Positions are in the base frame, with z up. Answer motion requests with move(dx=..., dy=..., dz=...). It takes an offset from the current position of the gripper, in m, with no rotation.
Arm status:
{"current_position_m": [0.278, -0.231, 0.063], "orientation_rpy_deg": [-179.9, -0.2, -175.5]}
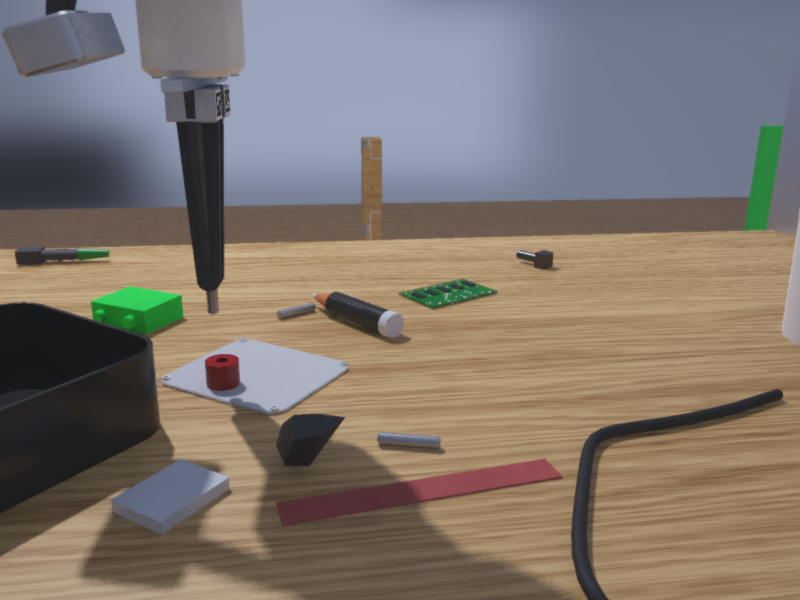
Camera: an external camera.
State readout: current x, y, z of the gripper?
[0.278, -0.231, 0.063]
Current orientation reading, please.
[-179.9, -0.2, -175.5]
